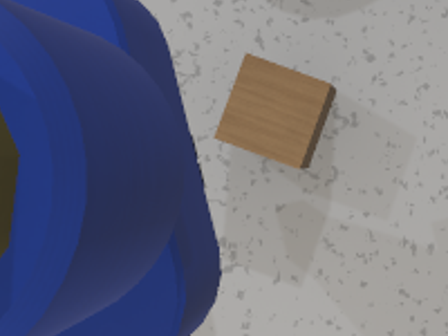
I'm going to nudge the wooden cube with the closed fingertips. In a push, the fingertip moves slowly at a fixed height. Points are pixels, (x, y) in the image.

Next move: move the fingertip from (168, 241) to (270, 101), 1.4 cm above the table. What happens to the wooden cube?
It slides, and turns clockwise by about 55° (seen from above).
